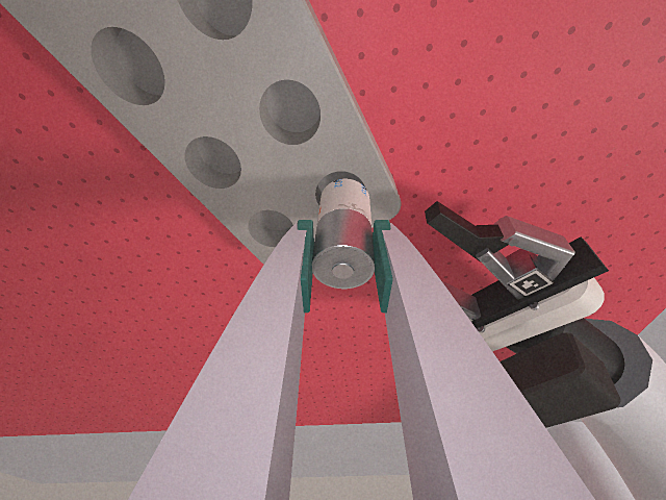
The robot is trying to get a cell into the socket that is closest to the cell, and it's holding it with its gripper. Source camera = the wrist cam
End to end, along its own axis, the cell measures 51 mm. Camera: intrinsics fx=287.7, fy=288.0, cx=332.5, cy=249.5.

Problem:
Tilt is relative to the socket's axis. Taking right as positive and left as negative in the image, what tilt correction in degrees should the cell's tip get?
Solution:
-3°
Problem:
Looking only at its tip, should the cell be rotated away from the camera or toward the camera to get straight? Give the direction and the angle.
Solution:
Away from the camera, 3°
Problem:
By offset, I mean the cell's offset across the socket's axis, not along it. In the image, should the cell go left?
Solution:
Yes
